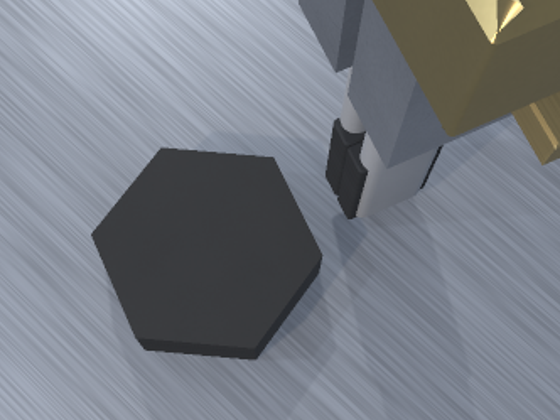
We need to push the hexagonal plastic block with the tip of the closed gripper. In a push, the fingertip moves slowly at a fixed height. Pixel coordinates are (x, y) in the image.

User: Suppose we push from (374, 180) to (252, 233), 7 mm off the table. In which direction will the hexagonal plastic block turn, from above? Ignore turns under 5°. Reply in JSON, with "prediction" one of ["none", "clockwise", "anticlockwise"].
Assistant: {"prediction": "none"}
